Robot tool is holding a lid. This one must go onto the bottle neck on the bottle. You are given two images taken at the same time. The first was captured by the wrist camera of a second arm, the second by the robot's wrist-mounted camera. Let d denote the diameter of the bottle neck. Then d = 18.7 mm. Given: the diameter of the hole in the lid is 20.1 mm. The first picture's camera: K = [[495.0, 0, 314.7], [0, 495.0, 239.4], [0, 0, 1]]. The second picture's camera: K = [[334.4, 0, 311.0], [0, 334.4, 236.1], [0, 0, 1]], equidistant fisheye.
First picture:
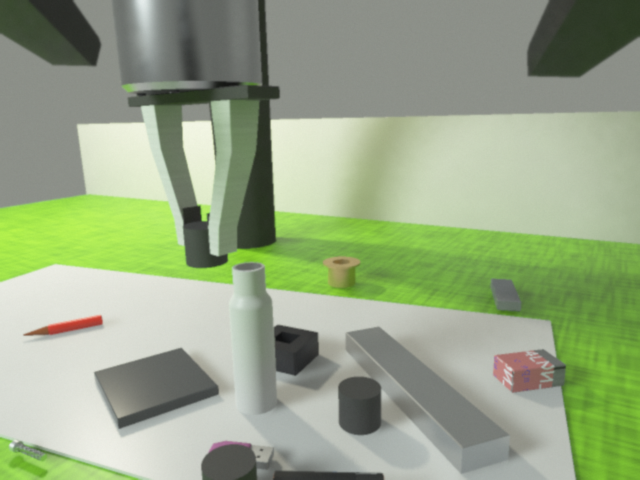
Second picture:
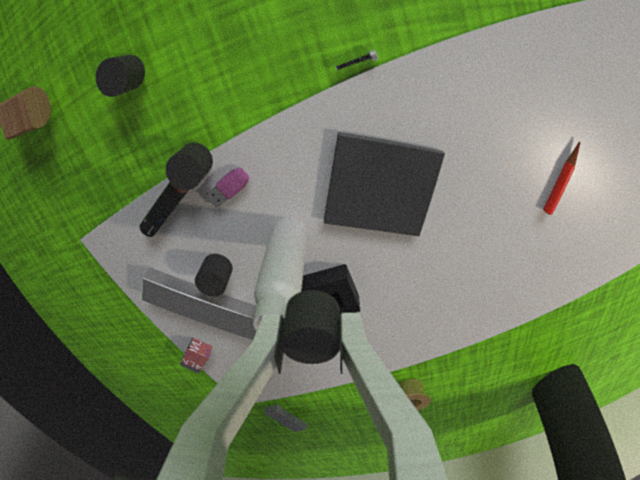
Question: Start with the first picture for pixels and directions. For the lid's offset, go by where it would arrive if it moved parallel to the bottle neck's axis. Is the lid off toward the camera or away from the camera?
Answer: away from the camera
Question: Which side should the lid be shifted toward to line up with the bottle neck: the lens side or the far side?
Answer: the lens side
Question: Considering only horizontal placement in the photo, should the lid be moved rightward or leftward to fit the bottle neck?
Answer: It should be moved rightward.
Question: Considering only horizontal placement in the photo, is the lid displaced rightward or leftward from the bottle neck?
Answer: It's displaced leftward.
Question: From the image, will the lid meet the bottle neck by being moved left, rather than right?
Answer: No
